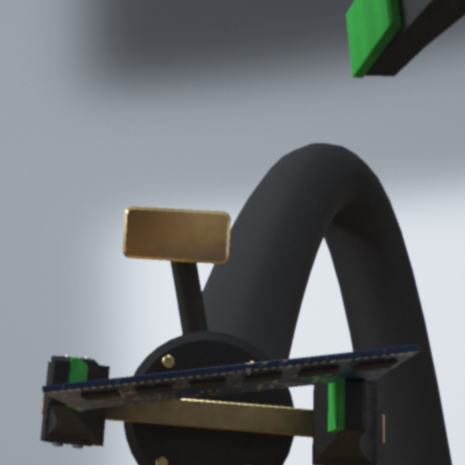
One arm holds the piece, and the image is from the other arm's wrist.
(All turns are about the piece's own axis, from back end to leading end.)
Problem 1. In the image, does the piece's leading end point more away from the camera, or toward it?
toward
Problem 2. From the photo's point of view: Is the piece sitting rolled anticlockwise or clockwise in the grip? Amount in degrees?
anticlockwise, 11°
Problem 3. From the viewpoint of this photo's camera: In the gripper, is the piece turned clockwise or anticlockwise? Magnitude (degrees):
anticlockwise, 11°
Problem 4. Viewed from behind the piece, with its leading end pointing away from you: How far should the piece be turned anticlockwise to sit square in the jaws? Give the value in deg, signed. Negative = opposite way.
11
